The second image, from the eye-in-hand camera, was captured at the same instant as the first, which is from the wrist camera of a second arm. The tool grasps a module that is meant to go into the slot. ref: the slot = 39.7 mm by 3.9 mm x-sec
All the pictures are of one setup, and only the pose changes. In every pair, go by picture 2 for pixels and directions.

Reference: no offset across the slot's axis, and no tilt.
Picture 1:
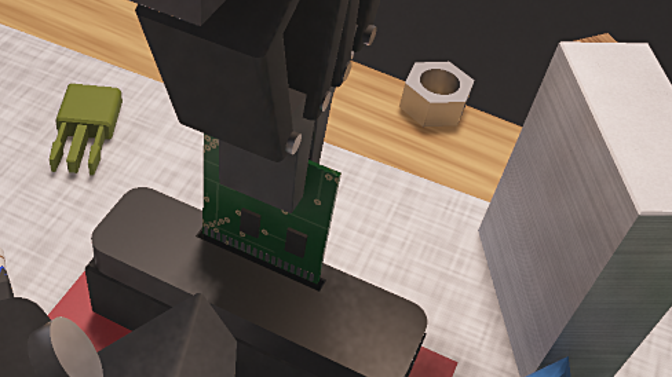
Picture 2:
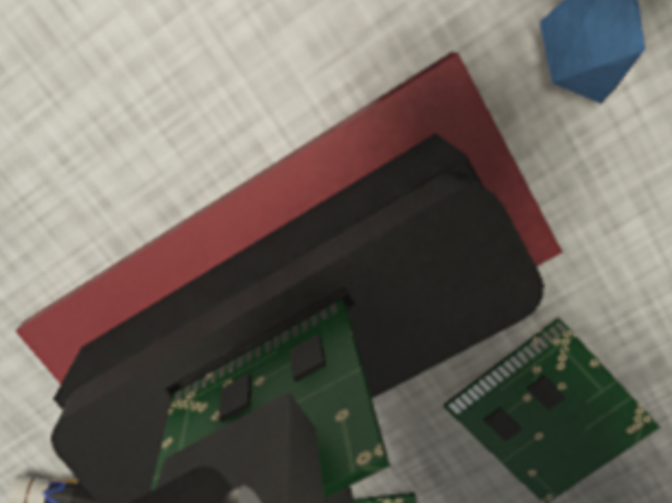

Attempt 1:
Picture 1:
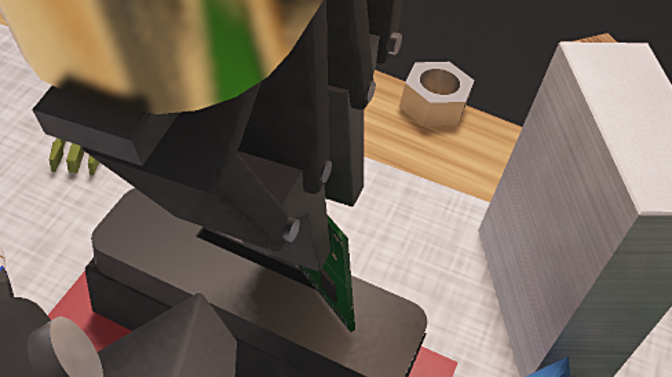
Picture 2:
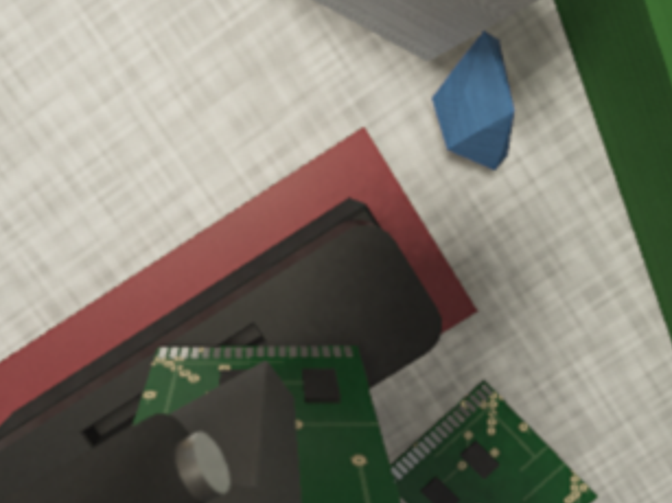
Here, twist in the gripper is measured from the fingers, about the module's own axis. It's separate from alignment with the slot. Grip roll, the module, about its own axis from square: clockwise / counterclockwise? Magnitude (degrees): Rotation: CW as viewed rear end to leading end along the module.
32° clockwise
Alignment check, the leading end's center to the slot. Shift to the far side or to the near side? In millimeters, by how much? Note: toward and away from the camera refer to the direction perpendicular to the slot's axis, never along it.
11 mm to the far side
